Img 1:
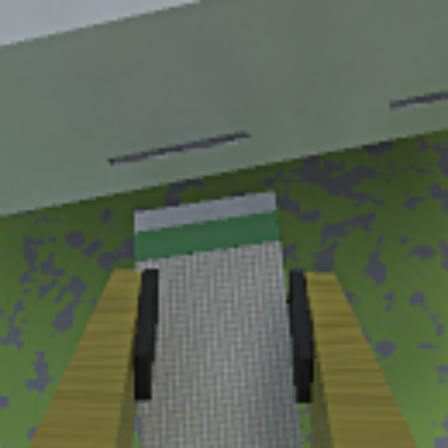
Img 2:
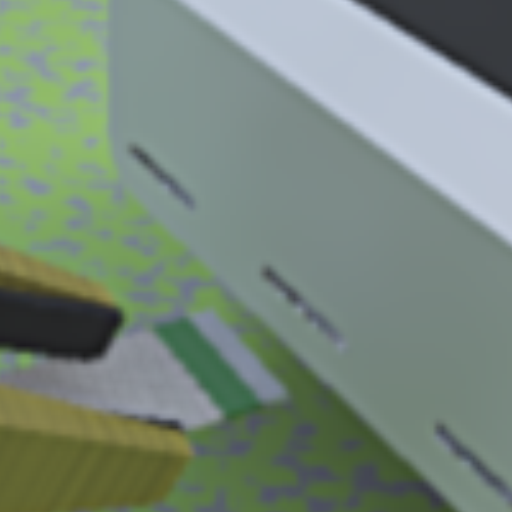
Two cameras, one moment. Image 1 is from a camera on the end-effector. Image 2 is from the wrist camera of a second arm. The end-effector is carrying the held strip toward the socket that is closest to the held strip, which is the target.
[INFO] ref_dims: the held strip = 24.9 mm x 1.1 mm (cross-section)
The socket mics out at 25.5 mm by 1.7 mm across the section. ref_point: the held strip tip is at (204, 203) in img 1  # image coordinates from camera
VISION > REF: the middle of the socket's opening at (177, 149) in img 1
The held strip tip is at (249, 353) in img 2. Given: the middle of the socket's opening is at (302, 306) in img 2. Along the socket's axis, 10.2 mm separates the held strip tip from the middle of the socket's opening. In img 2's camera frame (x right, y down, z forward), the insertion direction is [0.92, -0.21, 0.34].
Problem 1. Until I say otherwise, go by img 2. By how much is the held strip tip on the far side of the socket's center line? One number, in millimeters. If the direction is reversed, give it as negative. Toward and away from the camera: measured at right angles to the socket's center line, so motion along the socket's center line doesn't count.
-1
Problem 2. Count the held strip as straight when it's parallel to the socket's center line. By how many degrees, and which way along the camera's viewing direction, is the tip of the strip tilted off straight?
3.5° toward the camera
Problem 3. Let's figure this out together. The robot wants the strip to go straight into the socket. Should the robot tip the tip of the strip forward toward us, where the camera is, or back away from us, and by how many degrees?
Back away from us, 3.5 degrees.
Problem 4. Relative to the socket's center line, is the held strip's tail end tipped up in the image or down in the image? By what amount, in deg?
6.0 degrees down
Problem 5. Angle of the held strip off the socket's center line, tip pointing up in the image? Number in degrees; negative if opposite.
6.0
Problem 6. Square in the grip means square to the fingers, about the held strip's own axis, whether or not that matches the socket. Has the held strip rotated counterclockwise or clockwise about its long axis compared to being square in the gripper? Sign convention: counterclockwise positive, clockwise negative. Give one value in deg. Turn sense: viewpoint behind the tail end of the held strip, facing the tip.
10.8
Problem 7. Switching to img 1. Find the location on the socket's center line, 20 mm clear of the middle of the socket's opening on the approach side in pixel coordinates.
(179, 238)
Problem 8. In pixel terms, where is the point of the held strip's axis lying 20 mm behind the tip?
(211, 305)
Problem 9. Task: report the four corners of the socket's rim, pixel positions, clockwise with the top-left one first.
(107, 160), (246, 132), (248, 138), (110, 166)
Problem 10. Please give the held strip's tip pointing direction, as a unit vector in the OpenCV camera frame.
[-0.06, -0.85, 0.52]
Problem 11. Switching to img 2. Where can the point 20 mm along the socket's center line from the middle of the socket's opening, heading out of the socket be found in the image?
(177, 329)
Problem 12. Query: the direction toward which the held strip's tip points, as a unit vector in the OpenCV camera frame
[0.91, -0.31, 0.27]
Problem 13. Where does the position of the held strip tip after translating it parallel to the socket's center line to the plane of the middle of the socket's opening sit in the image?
(311, 340)
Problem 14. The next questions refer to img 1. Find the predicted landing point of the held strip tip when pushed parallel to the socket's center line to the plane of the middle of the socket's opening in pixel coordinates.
(202, 160)
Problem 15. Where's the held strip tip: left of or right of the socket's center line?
Right
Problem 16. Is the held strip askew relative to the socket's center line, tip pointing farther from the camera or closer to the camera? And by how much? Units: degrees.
6.7 degrees closer
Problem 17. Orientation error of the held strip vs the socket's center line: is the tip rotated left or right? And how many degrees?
1.7 degrees left
